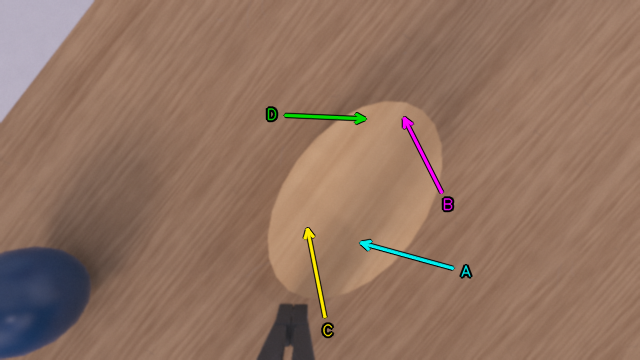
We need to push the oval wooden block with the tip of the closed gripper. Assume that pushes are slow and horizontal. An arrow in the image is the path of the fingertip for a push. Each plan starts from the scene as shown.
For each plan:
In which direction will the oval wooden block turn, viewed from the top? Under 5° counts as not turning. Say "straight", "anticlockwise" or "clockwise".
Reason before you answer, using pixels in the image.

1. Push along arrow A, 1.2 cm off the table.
Center of mass: (351, 198)
Path: (452, 268) to (361, 243)
Looking along the push, its line passes 2.4 cm left of the center of mass.
Pushing on the left turns it clockwise.
Answer: clockwise

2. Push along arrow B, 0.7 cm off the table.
Center of mass: (351, 198)
Path: (441, 191) to (404, 118)
Looking along the push, its line passes 4.9 cm right of the center of mass.
Pushing on the right turns it counterclockwise.
Answer: anticlockwise
